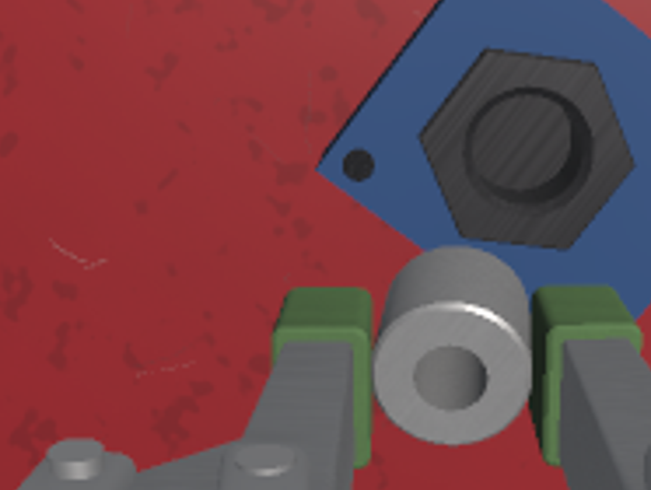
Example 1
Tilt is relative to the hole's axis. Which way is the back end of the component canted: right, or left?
It's canted left.
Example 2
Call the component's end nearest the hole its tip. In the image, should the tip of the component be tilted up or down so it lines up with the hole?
down
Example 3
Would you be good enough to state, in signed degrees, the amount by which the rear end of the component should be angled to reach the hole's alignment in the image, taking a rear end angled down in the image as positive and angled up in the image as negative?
-6°
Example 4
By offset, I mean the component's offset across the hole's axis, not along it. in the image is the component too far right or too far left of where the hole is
too far left
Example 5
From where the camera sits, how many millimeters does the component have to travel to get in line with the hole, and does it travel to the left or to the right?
15 mm, to the right
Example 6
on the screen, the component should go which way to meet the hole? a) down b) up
b
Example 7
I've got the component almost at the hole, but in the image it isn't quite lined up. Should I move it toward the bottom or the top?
top
